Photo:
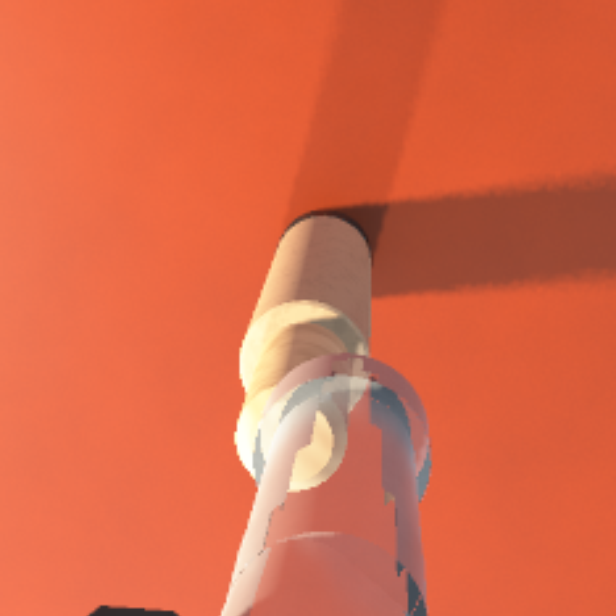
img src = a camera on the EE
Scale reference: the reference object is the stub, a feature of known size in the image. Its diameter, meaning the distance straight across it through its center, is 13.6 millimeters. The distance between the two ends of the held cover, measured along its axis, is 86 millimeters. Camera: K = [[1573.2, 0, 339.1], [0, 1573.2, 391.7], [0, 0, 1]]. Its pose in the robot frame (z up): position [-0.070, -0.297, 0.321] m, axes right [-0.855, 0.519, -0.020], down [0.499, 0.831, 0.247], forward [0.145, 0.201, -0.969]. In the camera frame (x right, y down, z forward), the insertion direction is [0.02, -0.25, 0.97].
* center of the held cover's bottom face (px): (344, 434)
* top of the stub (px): (290, 441)
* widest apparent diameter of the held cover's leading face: 169 px
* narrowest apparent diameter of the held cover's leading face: 160 px
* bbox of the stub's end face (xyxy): [248, 401, 332, 481]
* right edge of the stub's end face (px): (332, 447)
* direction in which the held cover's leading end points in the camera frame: [0.03, -0.27, 0.96]
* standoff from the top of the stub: 14.7 mm
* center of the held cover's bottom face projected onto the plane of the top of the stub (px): (346, 401)
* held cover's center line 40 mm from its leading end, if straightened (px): (336, 560)
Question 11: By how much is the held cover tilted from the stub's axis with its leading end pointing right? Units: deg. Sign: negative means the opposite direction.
0
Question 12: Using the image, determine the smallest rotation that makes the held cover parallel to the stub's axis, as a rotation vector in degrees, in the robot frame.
[1, -1, 0]
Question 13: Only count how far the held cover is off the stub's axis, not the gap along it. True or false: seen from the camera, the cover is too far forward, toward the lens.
True
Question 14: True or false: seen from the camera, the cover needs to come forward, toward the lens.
False
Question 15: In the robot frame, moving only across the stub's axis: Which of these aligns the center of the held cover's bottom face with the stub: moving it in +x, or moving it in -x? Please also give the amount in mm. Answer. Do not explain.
+x, 8.4 mm
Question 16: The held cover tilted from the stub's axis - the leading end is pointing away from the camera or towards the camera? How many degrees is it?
towards, 2°
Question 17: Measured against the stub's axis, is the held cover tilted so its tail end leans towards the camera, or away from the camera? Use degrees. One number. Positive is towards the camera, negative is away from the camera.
-2
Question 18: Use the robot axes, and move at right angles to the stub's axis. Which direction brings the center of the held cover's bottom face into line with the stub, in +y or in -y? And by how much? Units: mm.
+y, 0.9 mm
